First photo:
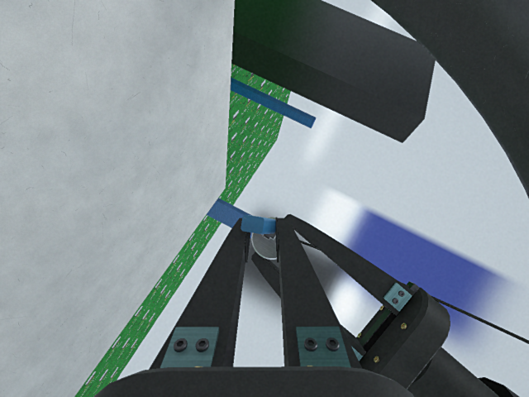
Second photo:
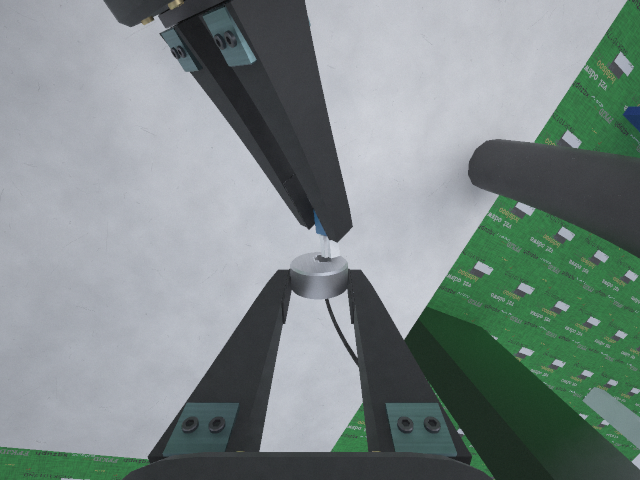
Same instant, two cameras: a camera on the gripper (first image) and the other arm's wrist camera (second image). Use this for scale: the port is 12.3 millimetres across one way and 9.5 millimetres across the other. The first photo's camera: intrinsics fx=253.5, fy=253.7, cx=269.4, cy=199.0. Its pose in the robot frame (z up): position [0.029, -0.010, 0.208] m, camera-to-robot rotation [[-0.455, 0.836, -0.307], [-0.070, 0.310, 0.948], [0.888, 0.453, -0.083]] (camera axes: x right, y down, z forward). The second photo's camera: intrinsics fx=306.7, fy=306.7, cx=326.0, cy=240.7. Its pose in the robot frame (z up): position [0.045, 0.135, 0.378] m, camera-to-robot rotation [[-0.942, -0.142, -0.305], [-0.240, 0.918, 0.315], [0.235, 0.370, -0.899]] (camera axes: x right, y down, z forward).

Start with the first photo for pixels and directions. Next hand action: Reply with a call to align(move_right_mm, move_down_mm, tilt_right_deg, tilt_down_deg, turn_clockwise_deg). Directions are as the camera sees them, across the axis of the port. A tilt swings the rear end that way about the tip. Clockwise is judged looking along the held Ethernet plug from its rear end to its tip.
align(-1.2, 5.1, 7, 0, 21)
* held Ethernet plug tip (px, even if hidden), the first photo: [270, 225]
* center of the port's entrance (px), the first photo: [269, 231]
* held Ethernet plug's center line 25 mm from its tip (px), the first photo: [263, 225]
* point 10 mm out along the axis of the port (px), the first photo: [268, 231]
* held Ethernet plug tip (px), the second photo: [330, 255]
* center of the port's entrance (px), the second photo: [323, 258]
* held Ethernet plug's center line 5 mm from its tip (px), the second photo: [330, 248]
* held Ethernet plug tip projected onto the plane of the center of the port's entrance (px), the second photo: [330, 256]
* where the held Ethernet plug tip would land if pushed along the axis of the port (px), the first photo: [270, 225]

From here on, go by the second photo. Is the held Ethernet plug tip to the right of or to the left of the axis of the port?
right

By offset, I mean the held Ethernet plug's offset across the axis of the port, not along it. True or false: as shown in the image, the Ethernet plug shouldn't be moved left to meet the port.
False
